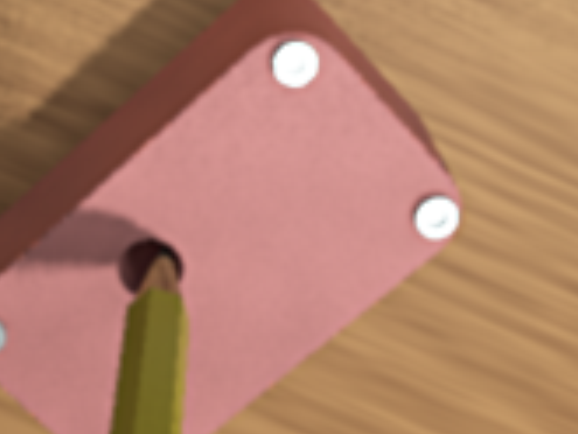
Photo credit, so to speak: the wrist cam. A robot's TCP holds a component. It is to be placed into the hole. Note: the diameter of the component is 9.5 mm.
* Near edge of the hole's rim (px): (149, 238)
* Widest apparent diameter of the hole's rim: 66 px
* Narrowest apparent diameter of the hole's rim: 60 px
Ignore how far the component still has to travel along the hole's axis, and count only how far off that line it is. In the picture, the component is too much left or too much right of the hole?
Too much right
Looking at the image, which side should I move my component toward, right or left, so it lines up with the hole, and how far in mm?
Left, 2 mm
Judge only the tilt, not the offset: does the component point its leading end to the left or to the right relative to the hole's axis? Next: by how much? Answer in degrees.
4.4 degrees right
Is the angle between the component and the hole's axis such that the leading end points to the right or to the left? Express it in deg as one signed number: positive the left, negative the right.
-4.4
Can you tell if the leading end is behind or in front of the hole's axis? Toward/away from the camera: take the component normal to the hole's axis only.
In front
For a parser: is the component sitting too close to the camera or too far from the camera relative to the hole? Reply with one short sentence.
It is too close to the camera.
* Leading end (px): (165, 250)
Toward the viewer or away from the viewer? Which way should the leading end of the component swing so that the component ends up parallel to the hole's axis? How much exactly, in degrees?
6.1 degrees away
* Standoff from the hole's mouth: 3 mm
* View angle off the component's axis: 29.3 degrees
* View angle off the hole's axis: 23.6 degrees
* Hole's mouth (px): (150, 269)
